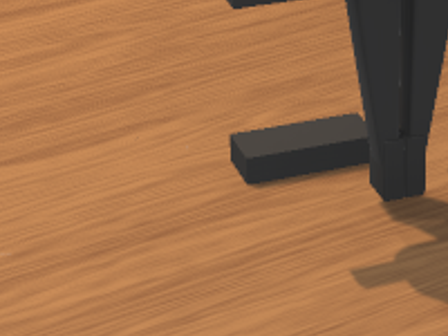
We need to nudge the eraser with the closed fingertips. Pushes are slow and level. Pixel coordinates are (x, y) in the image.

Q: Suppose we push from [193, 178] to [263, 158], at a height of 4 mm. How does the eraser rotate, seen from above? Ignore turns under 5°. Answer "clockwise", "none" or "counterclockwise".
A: none
